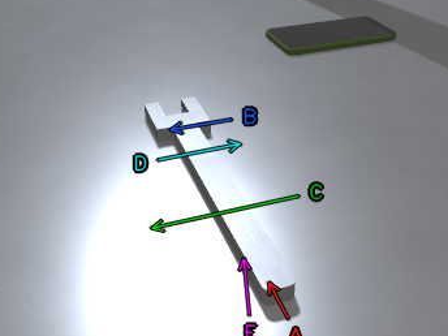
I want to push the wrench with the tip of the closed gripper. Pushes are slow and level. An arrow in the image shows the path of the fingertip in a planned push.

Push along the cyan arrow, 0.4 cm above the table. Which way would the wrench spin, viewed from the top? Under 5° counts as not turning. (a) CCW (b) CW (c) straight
b
